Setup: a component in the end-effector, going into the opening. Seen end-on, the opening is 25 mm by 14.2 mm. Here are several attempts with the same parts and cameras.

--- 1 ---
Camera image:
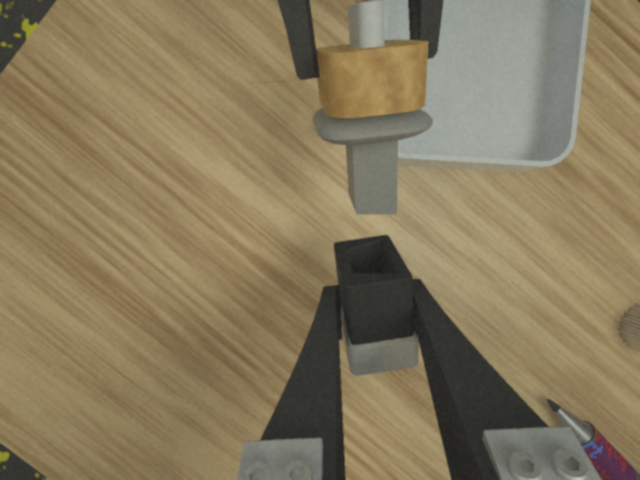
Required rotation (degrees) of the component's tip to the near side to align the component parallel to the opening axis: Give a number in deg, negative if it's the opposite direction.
3
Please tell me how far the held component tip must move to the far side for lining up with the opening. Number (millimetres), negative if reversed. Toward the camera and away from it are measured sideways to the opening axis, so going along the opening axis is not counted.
-2.9

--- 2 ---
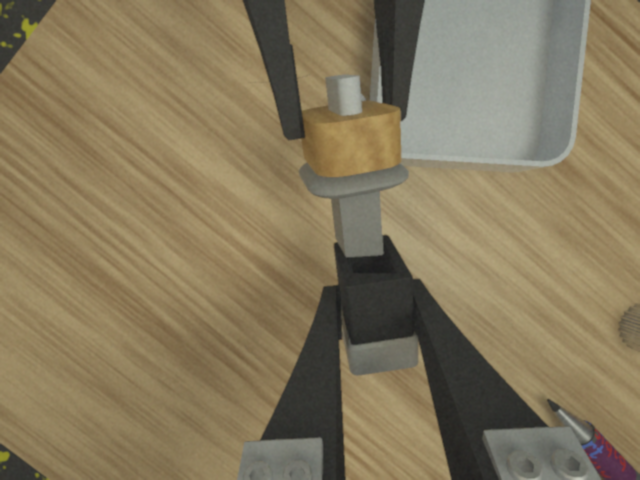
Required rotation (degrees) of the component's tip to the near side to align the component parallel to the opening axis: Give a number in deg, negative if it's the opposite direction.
0
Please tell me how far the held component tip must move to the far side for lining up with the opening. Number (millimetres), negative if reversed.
-6.3

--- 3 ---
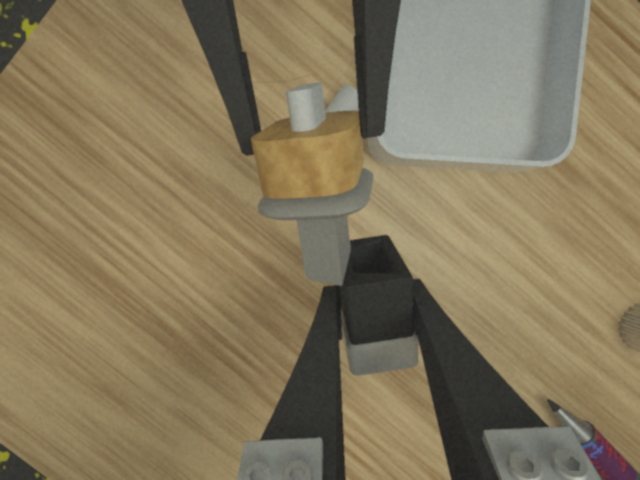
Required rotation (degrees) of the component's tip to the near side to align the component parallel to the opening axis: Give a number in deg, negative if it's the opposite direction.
0
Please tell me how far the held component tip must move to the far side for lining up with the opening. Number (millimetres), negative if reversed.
7.7

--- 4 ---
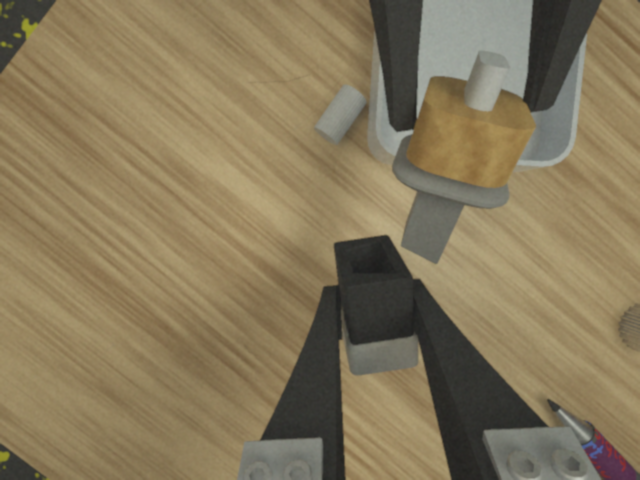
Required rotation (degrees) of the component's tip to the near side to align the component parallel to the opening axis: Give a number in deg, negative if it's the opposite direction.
9

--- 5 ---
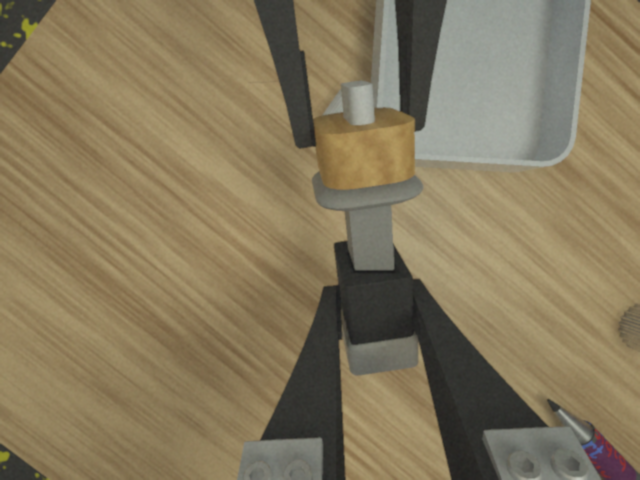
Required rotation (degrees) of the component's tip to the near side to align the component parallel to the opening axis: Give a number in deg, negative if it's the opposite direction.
0
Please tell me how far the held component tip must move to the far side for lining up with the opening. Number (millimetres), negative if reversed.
0.0
